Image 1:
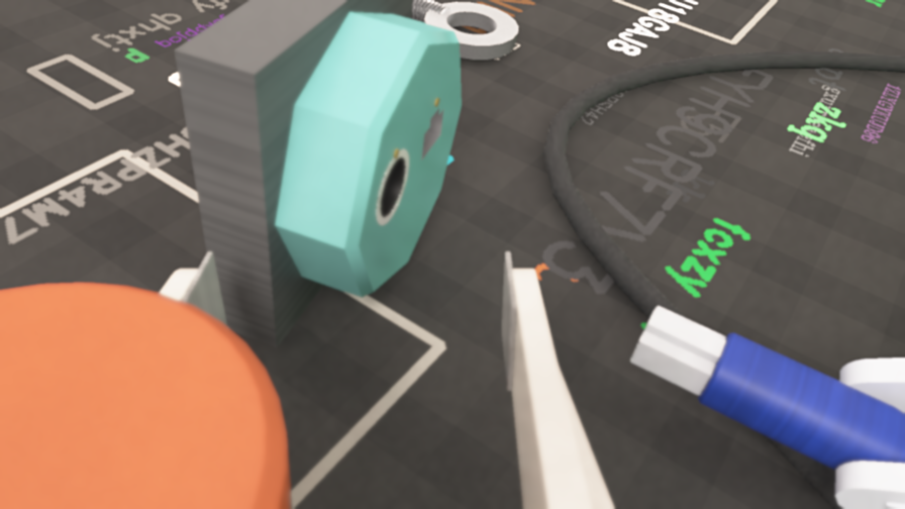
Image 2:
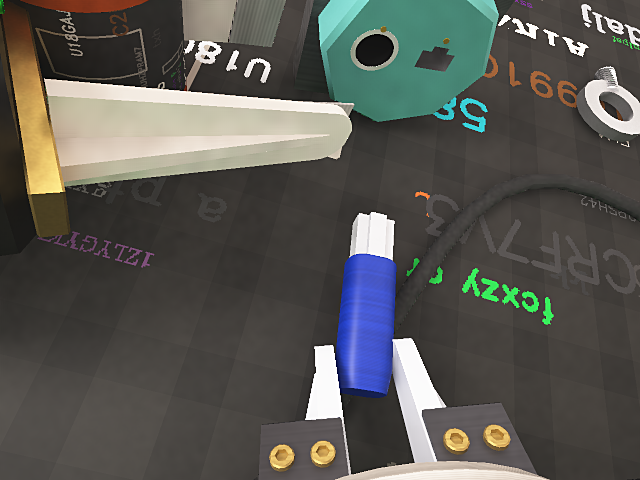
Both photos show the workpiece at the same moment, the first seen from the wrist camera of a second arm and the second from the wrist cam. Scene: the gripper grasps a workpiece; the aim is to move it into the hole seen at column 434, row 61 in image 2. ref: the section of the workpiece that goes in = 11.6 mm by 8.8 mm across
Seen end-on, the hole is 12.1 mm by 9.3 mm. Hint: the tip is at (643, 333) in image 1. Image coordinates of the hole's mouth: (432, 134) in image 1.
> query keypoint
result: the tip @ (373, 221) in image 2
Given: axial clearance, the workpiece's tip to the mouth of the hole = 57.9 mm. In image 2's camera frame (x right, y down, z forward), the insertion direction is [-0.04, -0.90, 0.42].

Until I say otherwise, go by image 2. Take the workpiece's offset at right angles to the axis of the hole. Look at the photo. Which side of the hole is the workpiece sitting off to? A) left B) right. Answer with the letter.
A
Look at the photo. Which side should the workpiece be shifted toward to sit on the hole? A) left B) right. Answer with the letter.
B
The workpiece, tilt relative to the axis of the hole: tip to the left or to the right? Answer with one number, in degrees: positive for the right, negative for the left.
8
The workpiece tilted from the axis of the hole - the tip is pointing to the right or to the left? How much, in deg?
Right, 8°
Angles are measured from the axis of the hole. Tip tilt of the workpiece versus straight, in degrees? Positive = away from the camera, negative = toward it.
+4°
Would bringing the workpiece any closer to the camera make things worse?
No
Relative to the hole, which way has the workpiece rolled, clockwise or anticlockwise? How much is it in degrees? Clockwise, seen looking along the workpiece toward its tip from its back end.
Anticlockwise, 1°
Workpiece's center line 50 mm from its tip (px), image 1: (894, 452)
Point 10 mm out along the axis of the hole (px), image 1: (473, 146)
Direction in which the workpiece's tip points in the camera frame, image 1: [-0.86, -0.41, 0.30]
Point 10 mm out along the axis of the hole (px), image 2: (438, 82)
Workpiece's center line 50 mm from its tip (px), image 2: (361, 382)
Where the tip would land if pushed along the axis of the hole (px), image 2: (358, 86)
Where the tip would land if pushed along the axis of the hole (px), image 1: (388, 246)
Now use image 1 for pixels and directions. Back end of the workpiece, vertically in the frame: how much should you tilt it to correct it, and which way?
6°, up
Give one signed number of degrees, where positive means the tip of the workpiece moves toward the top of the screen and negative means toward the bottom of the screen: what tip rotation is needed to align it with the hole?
-6
